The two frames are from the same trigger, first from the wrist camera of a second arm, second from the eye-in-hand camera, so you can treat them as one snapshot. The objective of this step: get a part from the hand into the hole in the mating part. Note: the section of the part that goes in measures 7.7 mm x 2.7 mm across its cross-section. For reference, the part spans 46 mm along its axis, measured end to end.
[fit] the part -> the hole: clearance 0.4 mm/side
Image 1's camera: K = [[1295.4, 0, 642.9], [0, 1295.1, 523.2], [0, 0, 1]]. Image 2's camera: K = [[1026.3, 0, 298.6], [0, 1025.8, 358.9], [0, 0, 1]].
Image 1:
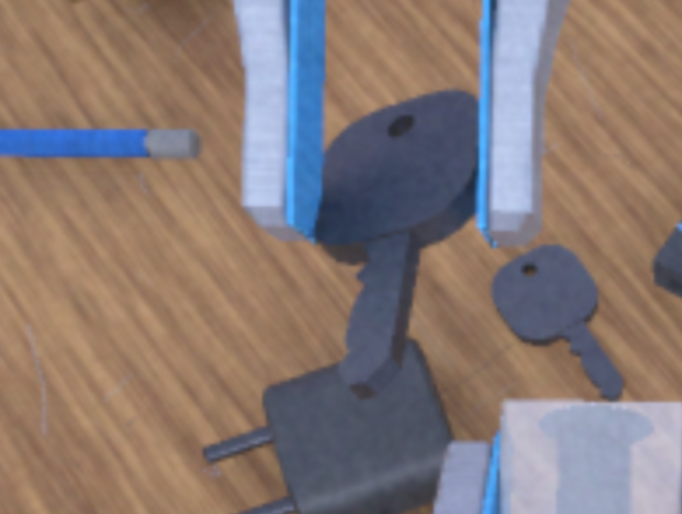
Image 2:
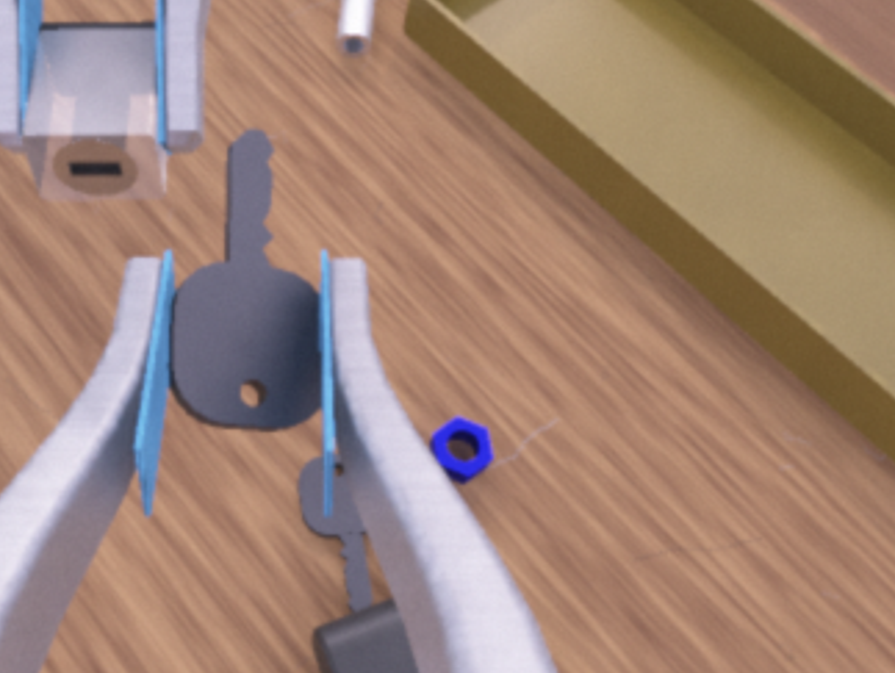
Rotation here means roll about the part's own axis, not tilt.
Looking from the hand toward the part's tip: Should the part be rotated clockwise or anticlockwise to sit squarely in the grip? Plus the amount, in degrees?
anticlockwise, 21°
